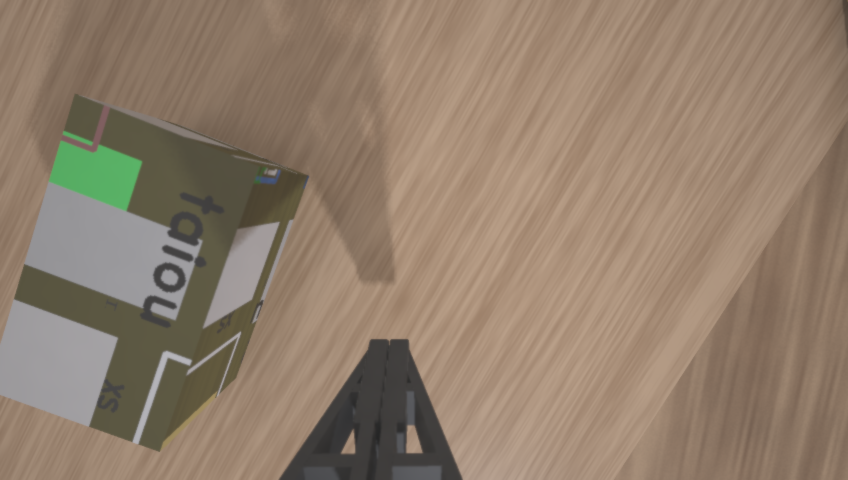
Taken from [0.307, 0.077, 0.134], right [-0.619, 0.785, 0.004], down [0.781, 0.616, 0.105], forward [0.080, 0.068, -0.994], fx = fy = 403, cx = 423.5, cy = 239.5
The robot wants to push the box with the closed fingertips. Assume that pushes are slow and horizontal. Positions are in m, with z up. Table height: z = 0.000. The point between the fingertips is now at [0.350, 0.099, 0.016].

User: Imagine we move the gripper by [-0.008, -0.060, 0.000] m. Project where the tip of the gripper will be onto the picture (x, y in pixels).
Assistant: [241, 211]

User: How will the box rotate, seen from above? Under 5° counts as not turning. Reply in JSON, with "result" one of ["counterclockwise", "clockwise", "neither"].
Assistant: {"result": "counterclockwise"}
